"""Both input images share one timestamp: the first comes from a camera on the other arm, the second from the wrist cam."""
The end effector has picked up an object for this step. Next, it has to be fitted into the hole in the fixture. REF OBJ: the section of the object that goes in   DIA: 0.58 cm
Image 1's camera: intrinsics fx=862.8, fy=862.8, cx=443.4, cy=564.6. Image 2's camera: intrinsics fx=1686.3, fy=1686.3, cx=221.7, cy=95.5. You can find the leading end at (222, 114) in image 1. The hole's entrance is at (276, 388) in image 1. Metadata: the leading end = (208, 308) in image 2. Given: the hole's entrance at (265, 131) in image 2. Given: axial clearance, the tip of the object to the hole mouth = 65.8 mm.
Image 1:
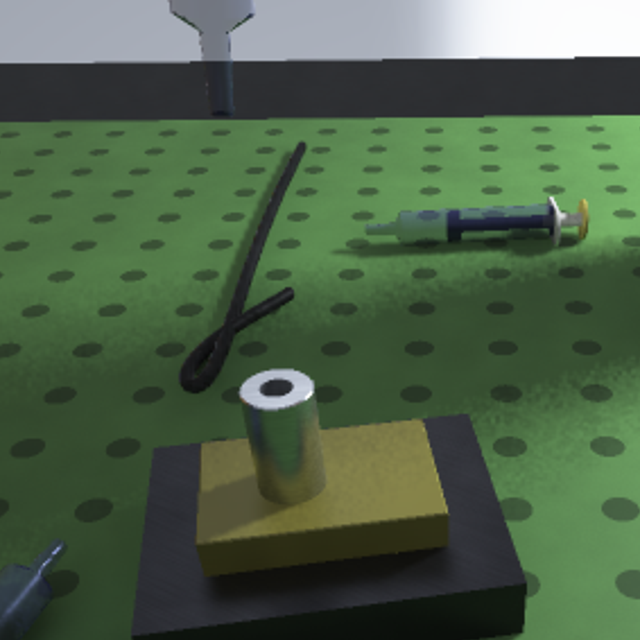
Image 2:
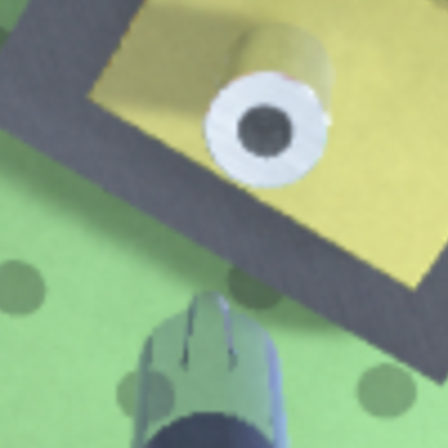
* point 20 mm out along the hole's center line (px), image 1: (264, 316)
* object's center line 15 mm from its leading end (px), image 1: (214, 28)
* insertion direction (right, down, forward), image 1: [0.01, 0.72, 0.69]
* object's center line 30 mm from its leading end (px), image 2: (209, 426)
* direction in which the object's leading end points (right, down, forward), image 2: [-0.01, -0.28, 0.96]
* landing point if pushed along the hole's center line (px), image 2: (251, 137)
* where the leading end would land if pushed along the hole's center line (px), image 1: (271, 392)

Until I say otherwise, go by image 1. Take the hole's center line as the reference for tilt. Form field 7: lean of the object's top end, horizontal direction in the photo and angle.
Right, 5°

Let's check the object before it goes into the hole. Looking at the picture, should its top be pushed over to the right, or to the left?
Left

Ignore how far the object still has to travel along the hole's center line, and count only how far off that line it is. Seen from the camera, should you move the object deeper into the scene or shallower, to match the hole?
Deeper

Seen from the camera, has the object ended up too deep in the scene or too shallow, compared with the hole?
Too shallow

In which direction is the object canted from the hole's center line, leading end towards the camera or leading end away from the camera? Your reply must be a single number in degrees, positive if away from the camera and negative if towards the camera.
-3
